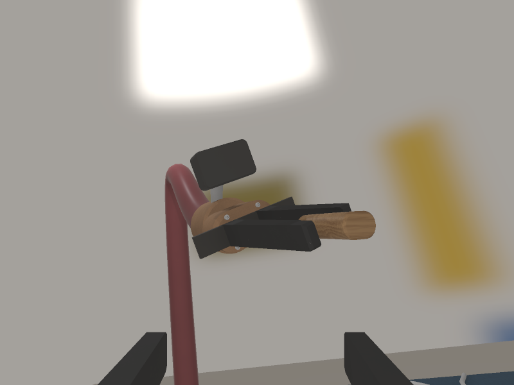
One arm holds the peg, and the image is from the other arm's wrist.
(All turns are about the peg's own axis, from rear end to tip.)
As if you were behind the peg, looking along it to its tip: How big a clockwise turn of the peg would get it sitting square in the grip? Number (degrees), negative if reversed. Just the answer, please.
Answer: 19
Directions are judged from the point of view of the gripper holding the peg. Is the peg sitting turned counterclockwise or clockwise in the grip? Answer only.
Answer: Counterclockwise
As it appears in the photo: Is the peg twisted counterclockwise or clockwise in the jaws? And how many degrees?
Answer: Clockwise, 19 degrees
